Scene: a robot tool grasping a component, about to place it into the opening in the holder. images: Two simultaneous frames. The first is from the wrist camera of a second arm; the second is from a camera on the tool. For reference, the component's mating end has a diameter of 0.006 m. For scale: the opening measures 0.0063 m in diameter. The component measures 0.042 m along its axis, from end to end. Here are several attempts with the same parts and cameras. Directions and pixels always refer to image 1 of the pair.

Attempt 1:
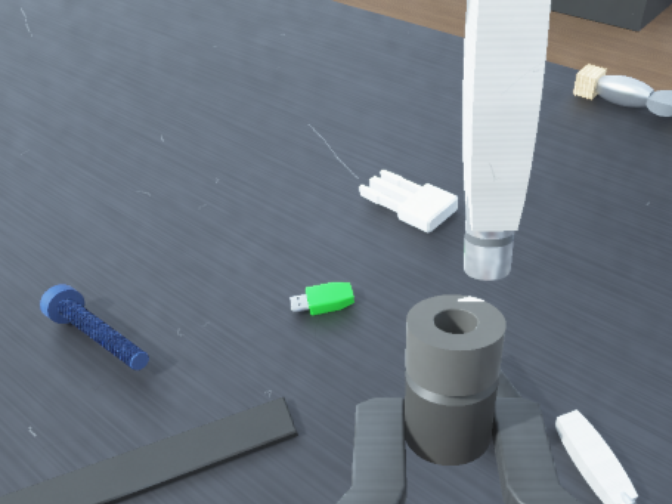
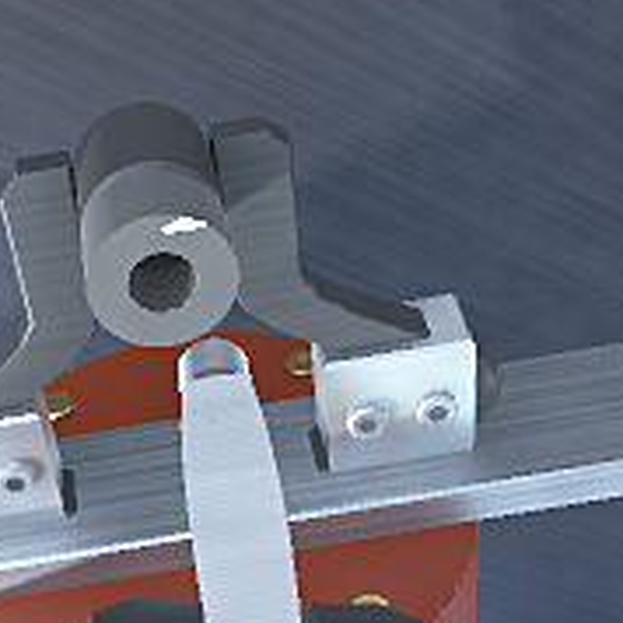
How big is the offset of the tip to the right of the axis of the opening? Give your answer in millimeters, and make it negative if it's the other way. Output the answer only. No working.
4
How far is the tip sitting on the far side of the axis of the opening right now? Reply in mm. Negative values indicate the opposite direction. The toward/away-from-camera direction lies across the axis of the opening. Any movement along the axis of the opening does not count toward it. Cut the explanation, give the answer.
-2
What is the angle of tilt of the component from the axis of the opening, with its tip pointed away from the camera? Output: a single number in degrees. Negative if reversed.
-1.5

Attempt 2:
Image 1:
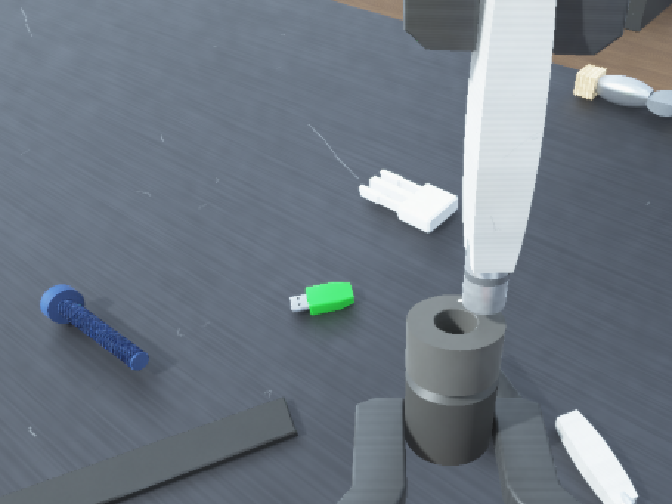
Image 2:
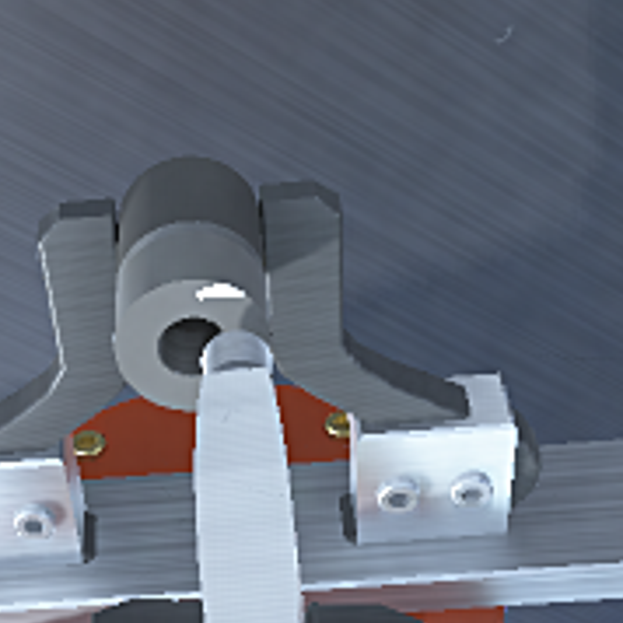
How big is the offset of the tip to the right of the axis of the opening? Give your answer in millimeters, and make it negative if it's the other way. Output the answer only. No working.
4
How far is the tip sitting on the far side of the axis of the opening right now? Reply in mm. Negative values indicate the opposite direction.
1
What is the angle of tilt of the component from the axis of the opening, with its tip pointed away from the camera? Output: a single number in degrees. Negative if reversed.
0.0

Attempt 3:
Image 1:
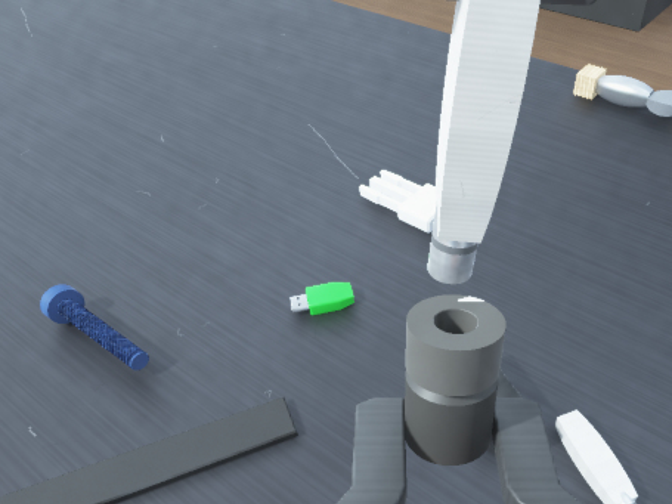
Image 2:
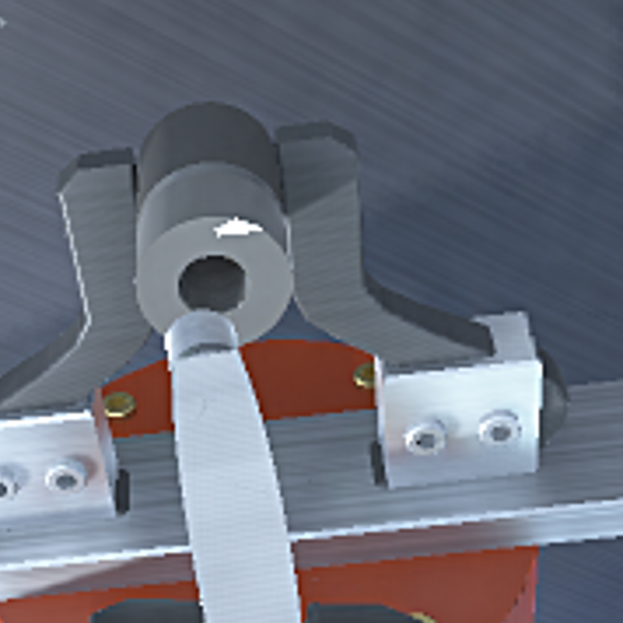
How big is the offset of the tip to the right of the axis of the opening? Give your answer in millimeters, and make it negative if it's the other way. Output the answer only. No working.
-1
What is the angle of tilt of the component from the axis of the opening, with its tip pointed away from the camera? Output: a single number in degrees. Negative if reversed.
4.3

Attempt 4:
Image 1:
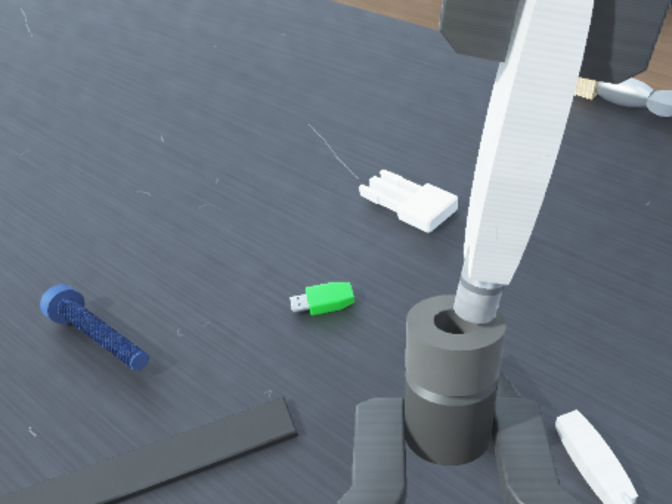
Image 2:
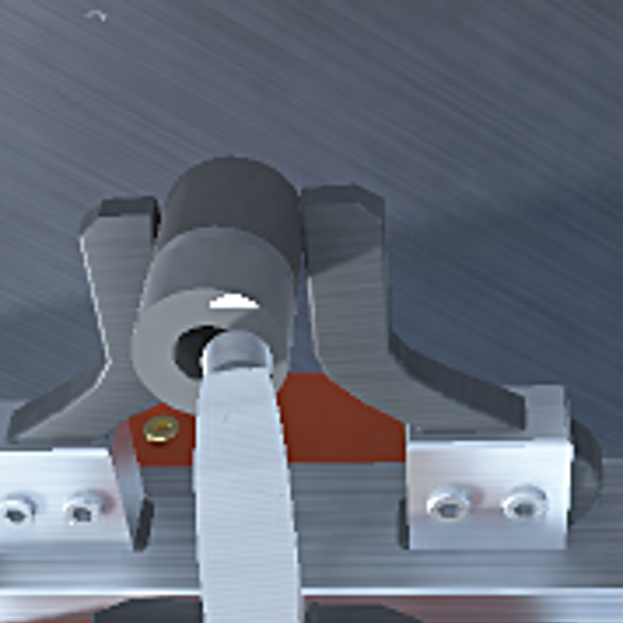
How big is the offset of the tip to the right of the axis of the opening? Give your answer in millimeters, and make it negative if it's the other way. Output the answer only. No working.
2
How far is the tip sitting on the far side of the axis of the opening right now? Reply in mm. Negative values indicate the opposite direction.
1
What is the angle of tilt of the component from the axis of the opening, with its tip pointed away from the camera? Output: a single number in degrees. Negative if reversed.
-2.3
